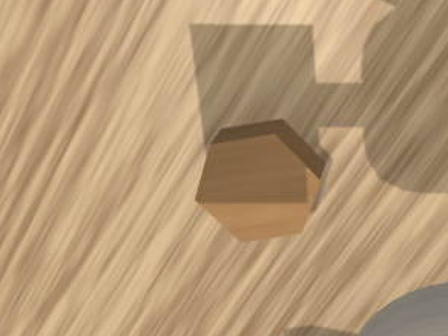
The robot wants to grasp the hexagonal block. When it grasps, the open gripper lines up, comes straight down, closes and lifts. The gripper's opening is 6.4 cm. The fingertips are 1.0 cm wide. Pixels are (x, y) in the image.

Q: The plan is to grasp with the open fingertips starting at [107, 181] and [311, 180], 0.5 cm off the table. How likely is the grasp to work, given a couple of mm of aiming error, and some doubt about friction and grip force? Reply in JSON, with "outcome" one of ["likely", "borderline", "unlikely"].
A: {"outcome": "unlikely"}
